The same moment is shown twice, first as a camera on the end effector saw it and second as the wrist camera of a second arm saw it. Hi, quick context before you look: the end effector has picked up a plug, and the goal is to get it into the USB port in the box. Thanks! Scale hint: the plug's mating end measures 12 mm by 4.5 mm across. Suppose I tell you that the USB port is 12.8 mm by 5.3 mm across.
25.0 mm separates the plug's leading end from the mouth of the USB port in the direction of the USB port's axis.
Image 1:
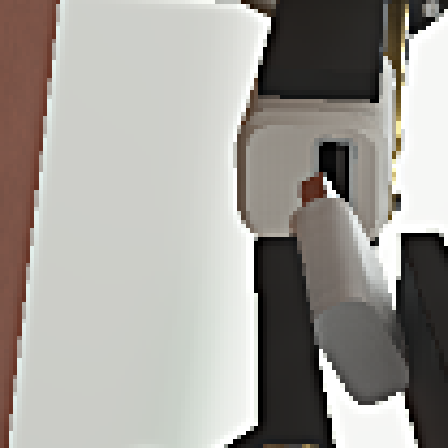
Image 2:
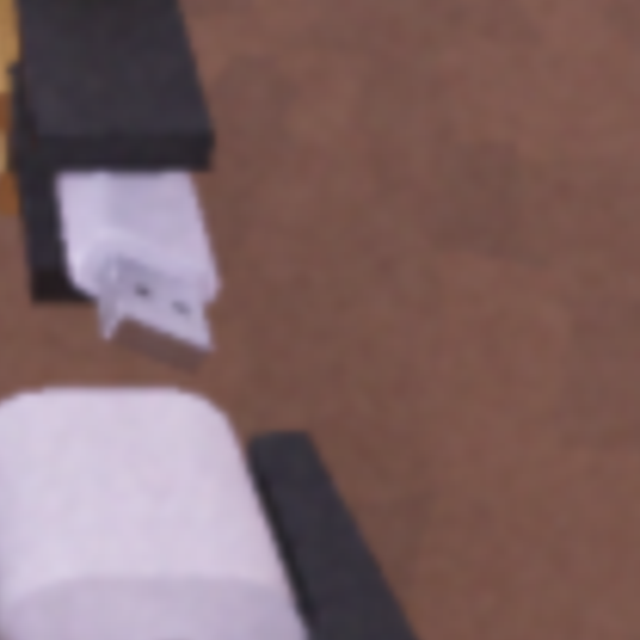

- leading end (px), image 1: [327, 207]
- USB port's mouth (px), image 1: [334, 175]
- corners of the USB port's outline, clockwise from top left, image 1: [319, 142], [350, 143], [349, 208], [319, 207]
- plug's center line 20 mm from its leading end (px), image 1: [343, 276]
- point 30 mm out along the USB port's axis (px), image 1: [320, 267]
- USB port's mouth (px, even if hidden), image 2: [118, 465]
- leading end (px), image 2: [158, 344]
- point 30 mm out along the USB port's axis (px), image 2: [85, 330]
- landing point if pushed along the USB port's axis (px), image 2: [194, 459]
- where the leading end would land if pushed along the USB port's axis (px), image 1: [338, 136]
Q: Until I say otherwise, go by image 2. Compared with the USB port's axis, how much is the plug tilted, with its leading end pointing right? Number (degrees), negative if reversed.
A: -4
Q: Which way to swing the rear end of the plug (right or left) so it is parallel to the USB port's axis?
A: left
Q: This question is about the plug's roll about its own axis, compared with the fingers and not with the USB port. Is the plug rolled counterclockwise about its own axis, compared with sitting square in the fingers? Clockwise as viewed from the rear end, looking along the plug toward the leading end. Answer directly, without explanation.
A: yes
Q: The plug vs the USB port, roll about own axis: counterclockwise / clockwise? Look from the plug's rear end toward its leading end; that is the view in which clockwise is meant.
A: counterclockwise
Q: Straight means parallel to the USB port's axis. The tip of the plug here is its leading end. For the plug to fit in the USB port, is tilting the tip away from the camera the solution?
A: No
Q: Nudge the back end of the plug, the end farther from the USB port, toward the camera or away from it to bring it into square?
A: Away from it
